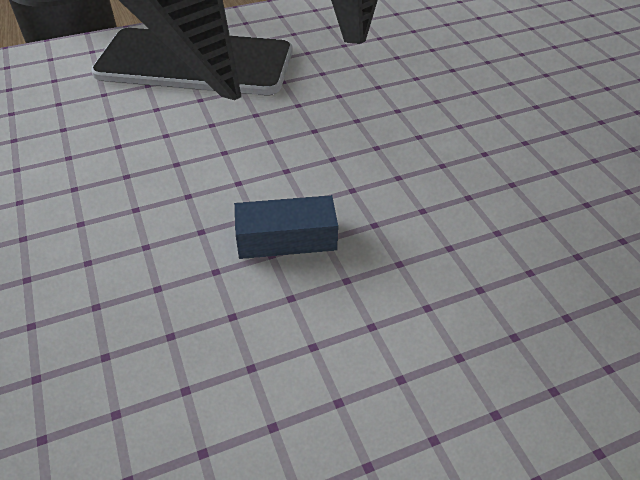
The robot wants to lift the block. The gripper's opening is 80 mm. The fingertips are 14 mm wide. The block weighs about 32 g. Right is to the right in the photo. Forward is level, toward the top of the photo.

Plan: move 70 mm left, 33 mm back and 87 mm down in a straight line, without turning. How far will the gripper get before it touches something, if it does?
All the way
